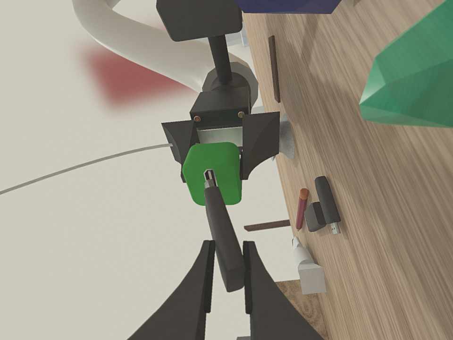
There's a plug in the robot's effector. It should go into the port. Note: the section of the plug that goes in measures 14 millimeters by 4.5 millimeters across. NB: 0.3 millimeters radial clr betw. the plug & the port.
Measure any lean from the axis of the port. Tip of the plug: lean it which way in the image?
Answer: Right

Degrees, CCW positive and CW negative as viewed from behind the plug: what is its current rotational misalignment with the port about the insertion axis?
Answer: -8°

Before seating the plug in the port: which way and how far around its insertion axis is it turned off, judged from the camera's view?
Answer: clockwise 8°

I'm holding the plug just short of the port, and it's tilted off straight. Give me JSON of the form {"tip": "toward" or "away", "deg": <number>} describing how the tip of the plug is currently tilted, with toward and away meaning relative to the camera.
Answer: {"tip": "away", "deg": 7}

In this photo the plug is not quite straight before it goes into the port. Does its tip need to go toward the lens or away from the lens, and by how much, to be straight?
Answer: Toward the lens, 7°
